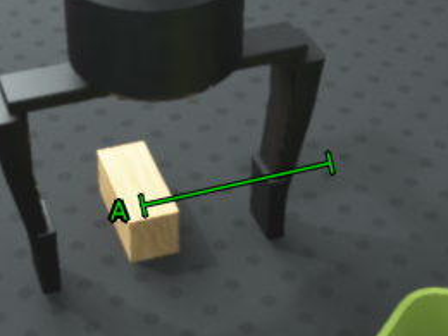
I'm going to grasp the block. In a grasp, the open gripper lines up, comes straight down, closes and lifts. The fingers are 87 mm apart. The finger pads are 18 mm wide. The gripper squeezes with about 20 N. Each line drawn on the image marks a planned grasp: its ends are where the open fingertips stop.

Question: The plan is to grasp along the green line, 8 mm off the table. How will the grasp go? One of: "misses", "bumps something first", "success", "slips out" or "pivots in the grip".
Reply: bumps something first
